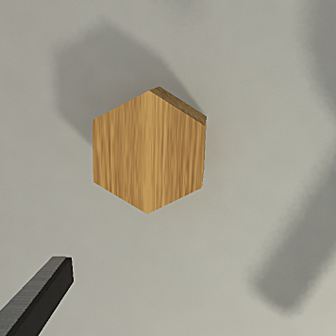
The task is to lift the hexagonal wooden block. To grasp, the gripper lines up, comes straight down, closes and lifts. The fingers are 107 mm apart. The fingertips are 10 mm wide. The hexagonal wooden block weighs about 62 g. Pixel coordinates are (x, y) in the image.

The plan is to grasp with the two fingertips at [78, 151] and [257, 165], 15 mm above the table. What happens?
It's held firmly, and lifts cleanly.
